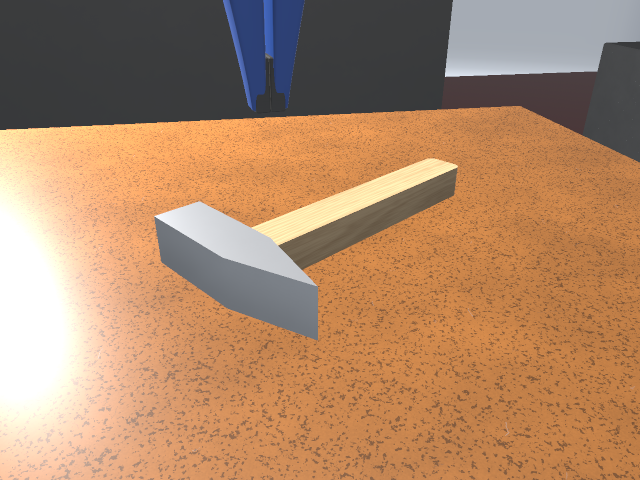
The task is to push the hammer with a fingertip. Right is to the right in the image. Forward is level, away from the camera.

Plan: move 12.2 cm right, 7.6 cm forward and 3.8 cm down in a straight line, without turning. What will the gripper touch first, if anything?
Nothing
